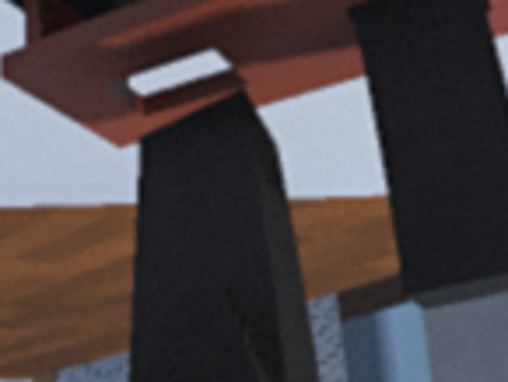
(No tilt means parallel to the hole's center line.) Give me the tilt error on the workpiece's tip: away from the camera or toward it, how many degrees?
Away from the camera, 34°
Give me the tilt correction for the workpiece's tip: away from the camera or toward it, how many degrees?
Toward the camera, 34°
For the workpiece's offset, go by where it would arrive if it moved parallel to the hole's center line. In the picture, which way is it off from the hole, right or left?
right
